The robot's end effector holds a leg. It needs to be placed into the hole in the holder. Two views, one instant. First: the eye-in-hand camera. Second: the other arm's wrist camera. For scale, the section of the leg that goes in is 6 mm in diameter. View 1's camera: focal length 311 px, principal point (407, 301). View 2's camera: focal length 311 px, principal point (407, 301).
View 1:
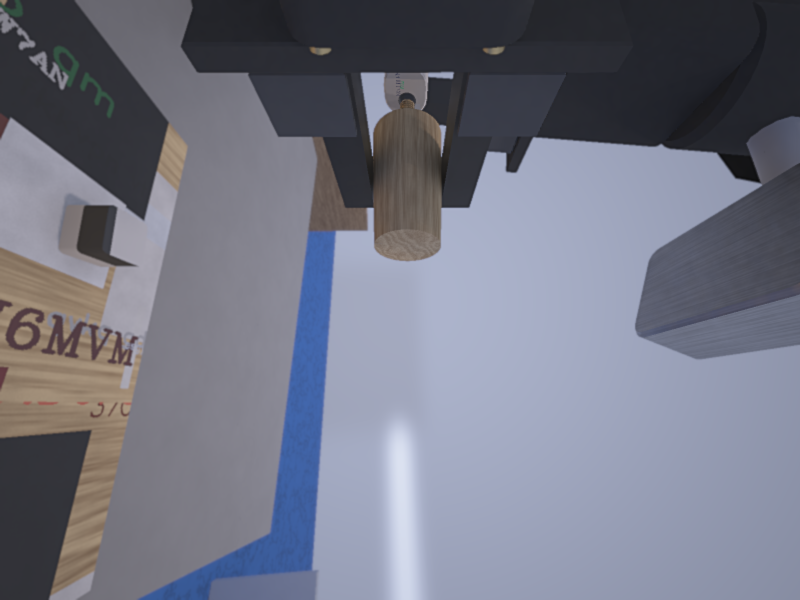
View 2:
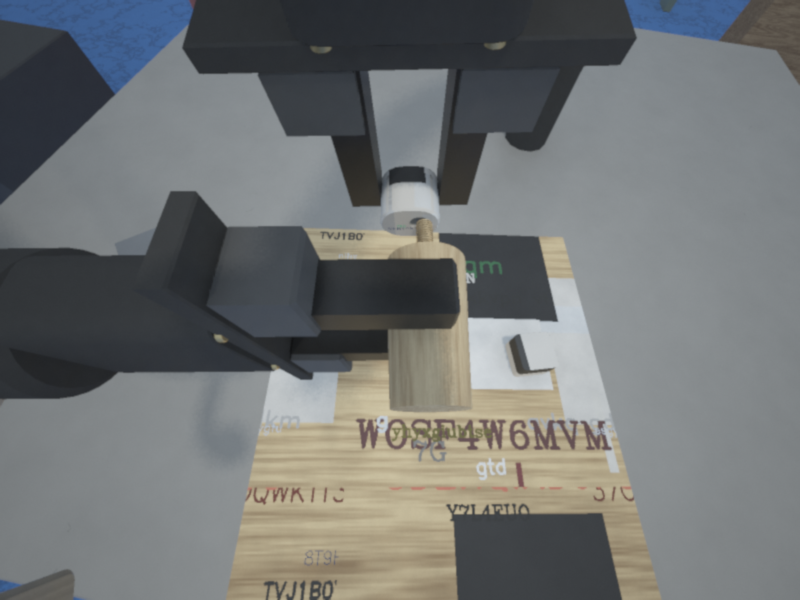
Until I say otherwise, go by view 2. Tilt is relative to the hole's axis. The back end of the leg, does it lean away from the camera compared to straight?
No
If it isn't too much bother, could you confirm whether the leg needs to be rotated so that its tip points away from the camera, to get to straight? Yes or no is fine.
No
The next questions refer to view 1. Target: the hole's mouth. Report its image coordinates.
(407, 100)
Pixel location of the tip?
(407, 105)
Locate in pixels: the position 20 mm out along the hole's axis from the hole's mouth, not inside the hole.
(403, 140)
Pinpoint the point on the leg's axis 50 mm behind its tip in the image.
(407, 213)
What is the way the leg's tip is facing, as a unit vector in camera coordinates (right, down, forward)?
[0.00, -0.95, 0.30]
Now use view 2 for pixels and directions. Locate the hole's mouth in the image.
(419, 223)
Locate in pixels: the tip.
(424, 223)
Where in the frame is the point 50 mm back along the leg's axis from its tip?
(429, 362)
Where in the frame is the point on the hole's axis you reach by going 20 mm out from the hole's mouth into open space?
(420, 273)
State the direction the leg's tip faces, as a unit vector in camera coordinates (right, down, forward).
[-0.01, -0.91, 0.40]
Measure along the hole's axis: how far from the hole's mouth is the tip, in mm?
0.3 mm
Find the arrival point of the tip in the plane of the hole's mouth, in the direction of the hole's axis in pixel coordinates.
(424, 223)
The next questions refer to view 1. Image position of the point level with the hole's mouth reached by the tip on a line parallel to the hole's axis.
(407, 104)
